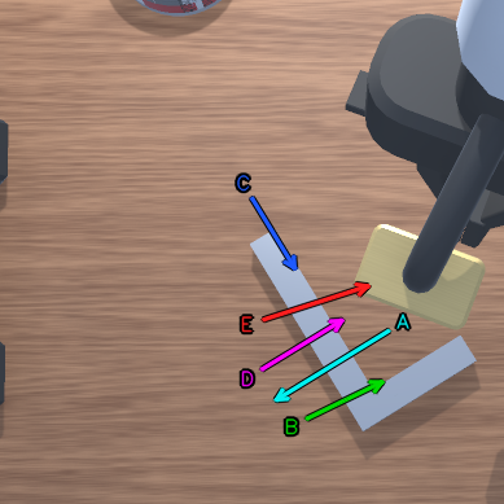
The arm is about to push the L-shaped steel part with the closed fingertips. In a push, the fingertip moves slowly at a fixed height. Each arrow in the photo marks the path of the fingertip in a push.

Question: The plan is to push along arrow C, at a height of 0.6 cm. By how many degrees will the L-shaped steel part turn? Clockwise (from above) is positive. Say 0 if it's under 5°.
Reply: 0
